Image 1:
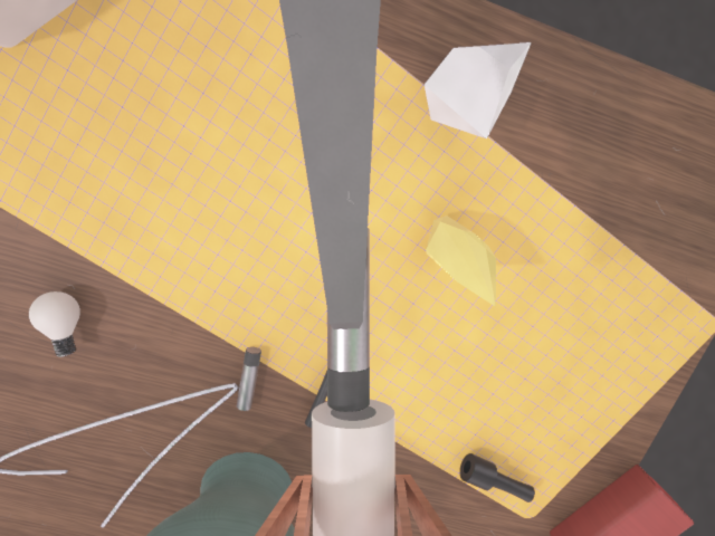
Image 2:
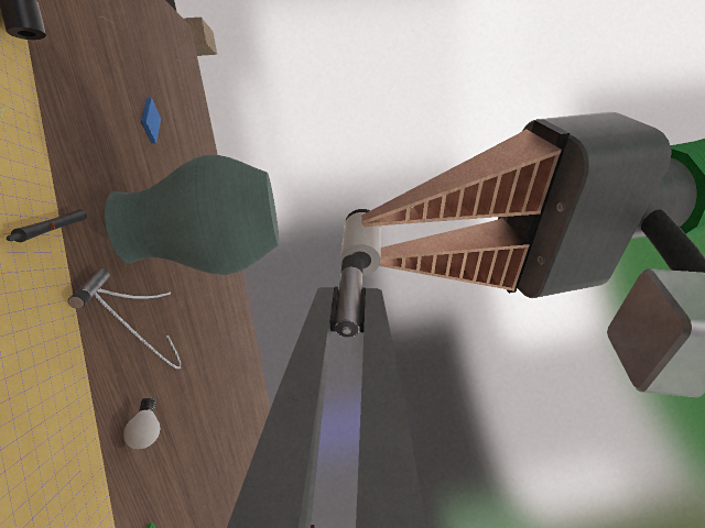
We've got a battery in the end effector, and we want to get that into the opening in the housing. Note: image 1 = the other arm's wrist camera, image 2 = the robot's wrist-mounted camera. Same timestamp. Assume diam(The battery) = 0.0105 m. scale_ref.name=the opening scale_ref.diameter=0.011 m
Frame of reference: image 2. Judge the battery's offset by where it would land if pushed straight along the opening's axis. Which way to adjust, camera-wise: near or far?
Near.

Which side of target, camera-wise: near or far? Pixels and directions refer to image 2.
Far.
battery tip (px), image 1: [348, 404]
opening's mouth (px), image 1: [353, 412]
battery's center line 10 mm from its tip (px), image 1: [348, 365]
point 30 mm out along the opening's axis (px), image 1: [353, 287]
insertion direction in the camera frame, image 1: [0.00, 1.00, 0.06]
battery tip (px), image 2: [352, 262]
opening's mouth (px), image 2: [360, 260]
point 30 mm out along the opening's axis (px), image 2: [357, 302]
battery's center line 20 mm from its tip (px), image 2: [350, 289]
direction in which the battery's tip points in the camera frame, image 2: [0.05, -0.62, 0.78]
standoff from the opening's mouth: 0 mm
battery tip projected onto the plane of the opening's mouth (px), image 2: [352, 262]
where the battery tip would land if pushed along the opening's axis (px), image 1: [348, 406]
